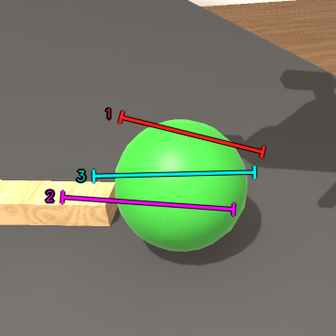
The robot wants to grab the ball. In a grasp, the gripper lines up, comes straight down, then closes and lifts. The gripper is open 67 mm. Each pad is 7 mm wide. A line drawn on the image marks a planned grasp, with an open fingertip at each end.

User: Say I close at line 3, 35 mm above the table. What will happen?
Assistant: It's held firmly, and lifts cleanly.
